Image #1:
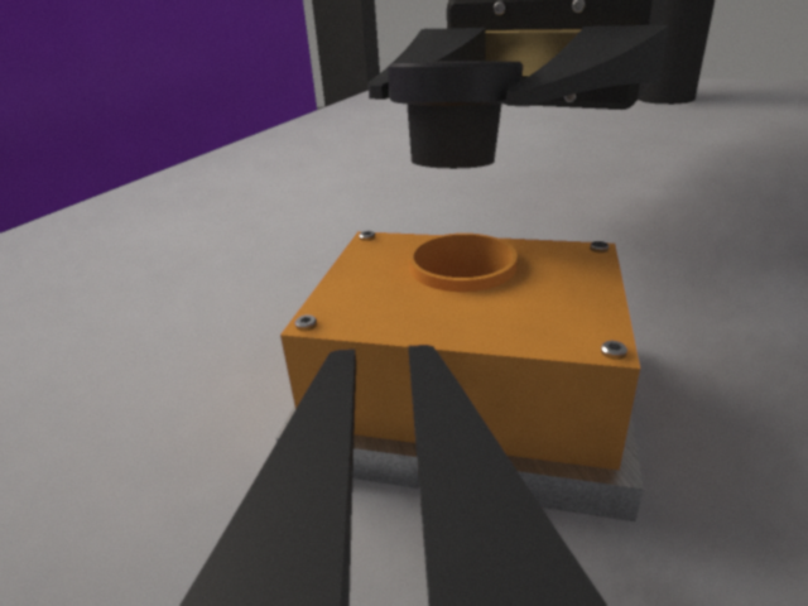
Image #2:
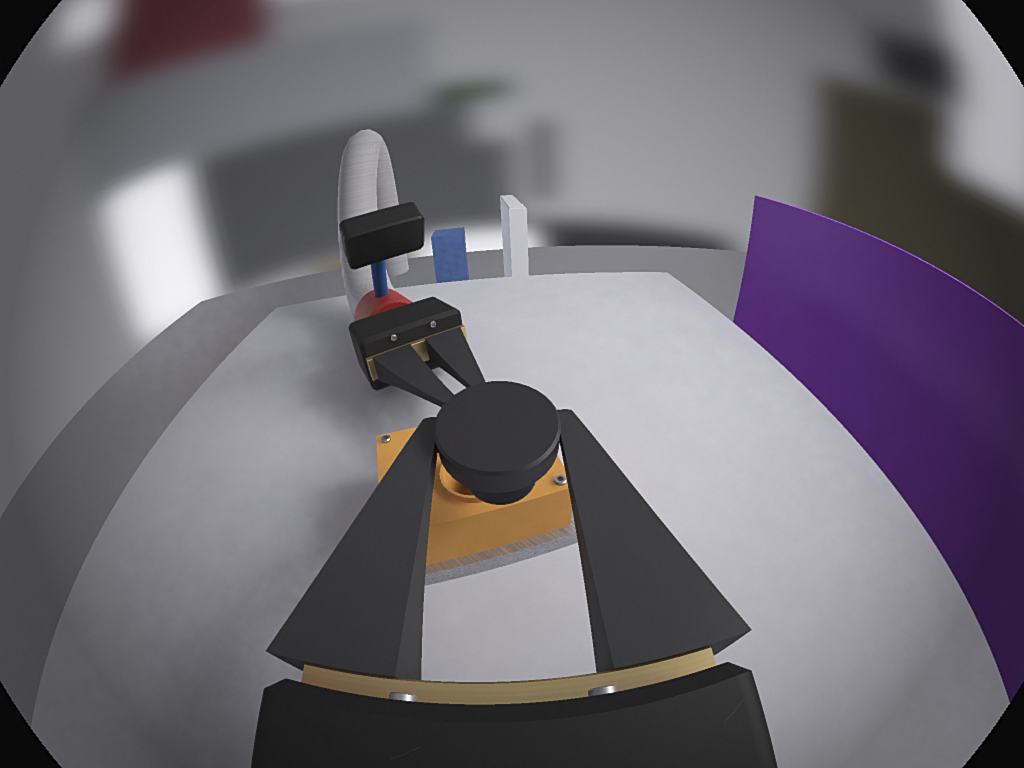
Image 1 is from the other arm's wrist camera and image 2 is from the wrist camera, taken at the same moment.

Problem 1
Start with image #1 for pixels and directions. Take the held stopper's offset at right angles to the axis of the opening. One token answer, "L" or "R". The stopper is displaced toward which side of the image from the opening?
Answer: L
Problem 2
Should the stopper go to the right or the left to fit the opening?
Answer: It should go to the right.
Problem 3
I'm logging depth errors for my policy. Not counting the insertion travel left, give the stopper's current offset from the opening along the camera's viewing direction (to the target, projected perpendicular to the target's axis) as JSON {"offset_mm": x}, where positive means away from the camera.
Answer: {"offset_mm": 27}
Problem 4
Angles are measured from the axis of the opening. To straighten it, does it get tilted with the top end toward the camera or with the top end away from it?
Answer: Top toward
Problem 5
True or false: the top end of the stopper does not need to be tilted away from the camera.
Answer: True
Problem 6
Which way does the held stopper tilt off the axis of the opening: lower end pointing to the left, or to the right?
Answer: left
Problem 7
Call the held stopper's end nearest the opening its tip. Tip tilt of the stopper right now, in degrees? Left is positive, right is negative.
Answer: +2°
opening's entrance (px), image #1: (462, 254)
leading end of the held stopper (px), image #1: (452, 161)
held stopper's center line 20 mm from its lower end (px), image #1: (454, 98)
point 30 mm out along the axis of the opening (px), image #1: (462, 161)
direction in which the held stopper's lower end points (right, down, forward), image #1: [0.01, 0.91, 0.41]
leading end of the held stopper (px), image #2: (500, 474)
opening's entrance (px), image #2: (474, 470)
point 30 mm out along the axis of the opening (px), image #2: (466, 423)
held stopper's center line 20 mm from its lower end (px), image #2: (498, 442)
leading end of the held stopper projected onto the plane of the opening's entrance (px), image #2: (504, 507)
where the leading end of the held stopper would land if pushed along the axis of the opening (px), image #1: (453, 222)
